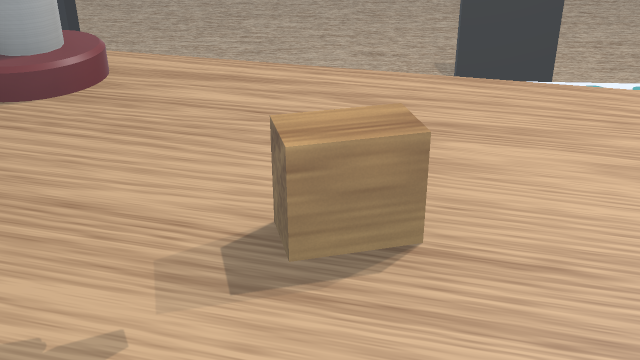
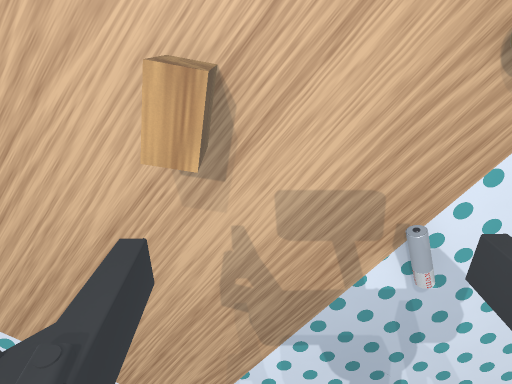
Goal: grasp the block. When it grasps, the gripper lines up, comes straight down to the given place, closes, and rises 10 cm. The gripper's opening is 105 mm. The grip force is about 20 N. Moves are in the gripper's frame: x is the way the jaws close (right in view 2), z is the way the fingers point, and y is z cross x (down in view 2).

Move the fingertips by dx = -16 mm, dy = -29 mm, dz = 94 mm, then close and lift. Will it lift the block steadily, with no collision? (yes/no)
no

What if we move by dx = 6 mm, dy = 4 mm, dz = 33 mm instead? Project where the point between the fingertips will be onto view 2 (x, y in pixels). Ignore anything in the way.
(311, 219)
